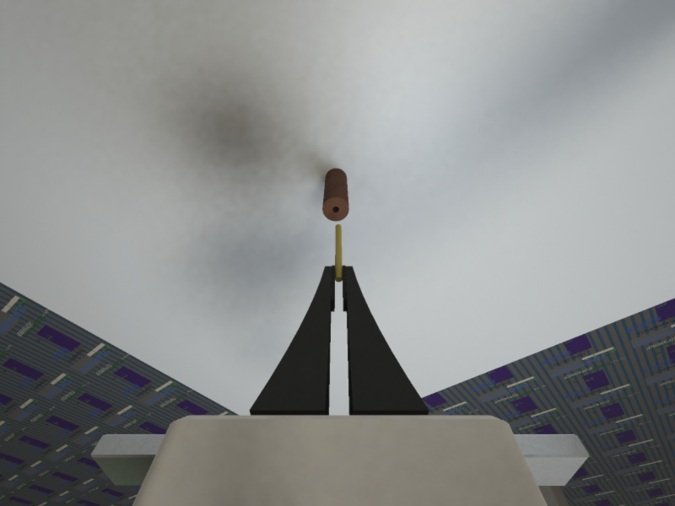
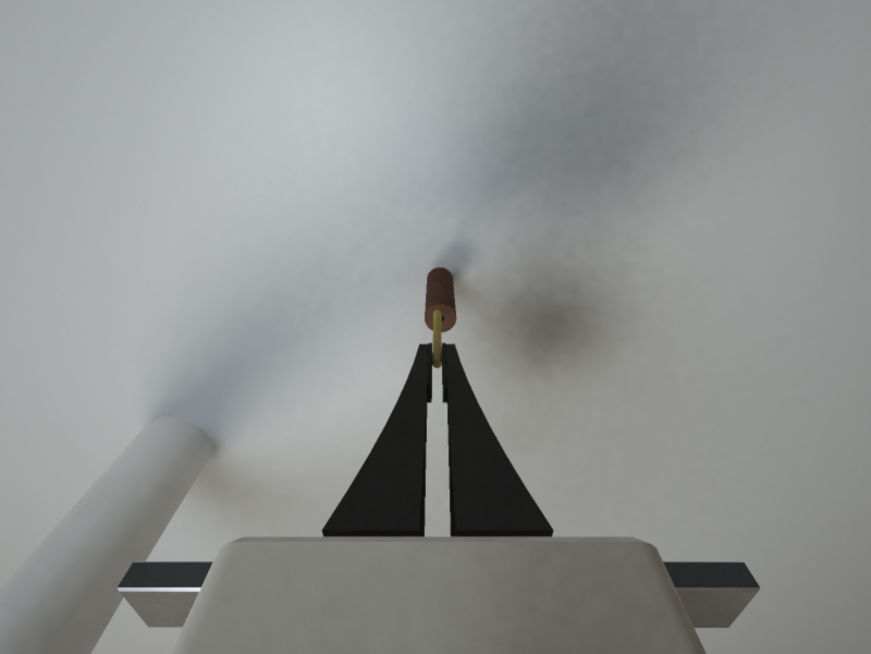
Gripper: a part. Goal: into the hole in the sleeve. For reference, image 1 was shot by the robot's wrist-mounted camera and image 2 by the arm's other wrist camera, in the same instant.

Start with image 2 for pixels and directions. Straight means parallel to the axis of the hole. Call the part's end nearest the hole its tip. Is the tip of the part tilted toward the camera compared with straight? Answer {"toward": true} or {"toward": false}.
{"toward": false}
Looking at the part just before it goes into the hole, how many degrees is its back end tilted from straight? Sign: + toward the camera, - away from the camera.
+3°
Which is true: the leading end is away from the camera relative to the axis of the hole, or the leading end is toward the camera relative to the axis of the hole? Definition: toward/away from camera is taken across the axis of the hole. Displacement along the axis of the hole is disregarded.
toward
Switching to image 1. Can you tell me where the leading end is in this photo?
(338,226)
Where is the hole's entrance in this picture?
(335,209)
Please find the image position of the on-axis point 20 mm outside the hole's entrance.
(335,224)
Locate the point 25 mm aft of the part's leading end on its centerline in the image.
(338,249)
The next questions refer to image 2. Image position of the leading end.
(437,313)
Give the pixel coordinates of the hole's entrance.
(440,318)
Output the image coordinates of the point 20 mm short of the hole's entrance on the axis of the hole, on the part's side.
(440,336)
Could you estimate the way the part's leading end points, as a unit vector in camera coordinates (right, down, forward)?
[0.01, -0.44, 0.90]
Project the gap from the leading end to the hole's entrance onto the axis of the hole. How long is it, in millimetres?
9.0 mm
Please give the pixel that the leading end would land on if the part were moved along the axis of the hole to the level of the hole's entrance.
(437,305)
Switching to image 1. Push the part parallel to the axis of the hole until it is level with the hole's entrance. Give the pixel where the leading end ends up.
(338,220)
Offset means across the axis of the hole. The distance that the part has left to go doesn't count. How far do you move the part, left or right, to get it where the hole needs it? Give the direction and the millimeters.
1.8 mm left
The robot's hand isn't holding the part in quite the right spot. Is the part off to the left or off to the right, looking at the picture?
It's off to the right.
